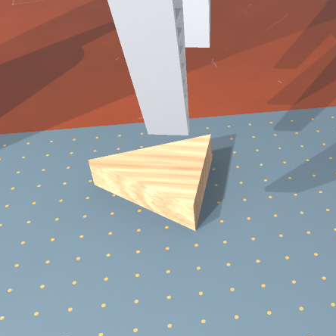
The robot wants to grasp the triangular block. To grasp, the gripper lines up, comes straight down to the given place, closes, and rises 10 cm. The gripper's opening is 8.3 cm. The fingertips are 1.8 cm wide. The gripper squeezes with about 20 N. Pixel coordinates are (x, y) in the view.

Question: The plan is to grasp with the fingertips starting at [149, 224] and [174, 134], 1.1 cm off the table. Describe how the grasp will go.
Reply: It's held firmly, and lifts cleanly.
